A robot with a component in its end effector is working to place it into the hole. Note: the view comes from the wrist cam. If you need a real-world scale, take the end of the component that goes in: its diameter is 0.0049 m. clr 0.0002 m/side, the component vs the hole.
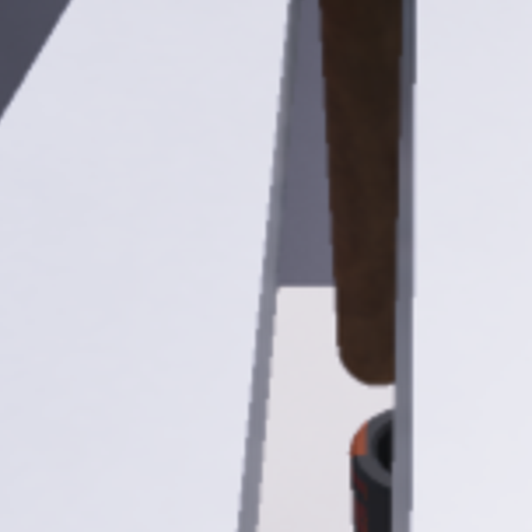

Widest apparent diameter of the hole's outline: 85 px
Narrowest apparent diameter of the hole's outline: 59 px
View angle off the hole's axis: 47°
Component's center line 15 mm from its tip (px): x=371, y=175
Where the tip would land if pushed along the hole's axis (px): x=382, y=450
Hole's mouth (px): x=418, y=446
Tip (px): x=379, y=376
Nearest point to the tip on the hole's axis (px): x=415, y=371
